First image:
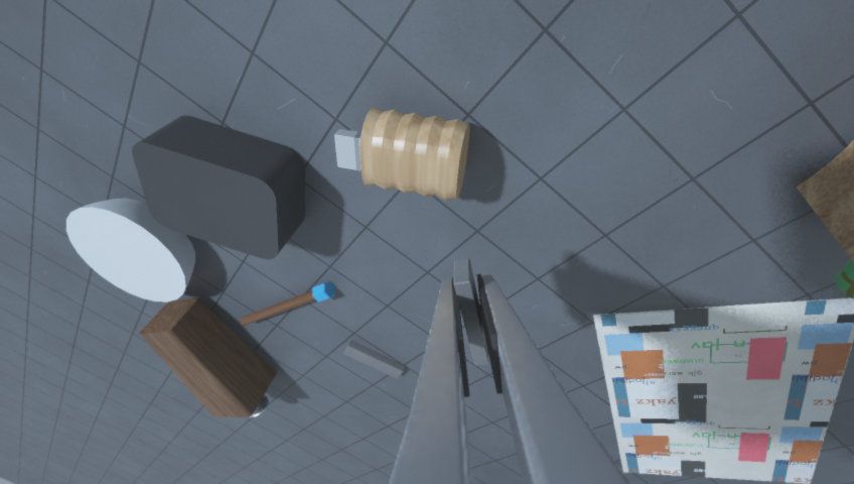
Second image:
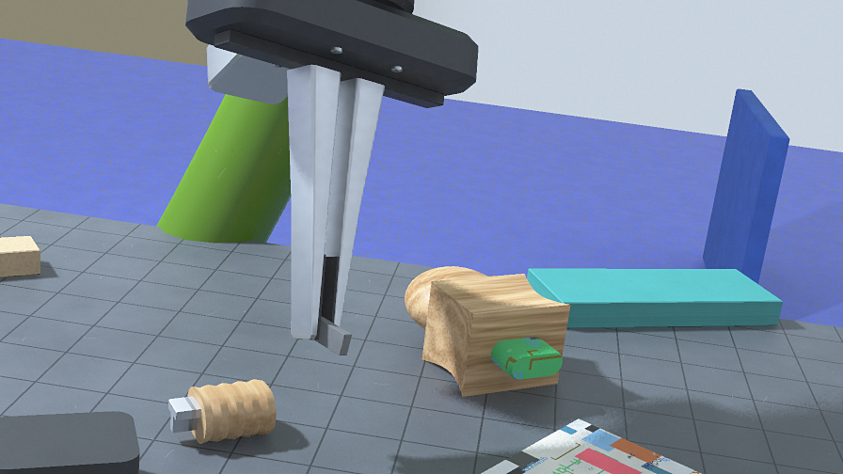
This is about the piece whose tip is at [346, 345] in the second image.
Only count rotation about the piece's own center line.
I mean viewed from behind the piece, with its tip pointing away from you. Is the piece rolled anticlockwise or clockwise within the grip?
clockwise

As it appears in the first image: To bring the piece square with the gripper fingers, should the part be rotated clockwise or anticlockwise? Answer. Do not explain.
anticlockwise

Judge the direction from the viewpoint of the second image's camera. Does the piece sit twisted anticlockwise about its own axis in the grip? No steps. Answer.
yes
